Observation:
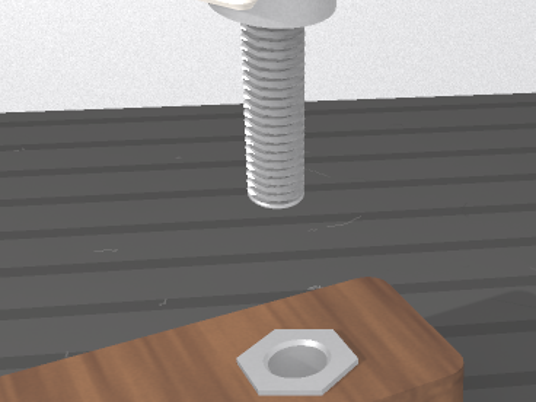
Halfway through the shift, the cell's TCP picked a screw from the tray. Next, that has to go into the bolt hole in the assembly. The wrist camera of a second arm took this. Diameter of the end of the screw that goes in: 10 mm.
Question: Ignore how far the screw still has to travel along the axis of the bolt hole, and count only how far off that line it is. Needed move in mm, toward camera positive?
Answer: -1 mm
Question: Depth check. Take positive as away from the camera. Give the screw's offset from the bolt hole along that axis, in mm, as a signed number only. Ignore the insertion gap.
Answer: -1
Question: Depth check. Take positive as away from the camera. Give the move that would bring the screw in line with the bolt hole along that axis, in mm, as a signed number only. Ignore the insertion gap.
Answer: +1
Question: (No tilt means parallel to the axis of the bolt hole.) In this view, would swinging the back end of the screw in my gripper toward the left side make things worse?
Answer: No
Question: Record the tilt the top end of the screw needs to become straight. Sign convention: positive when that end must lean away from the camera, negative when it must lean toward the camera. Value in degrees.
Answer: 8°
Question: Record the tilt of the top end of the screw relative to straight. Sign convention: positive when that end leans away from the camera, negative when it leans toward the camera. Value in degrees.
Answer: -8°
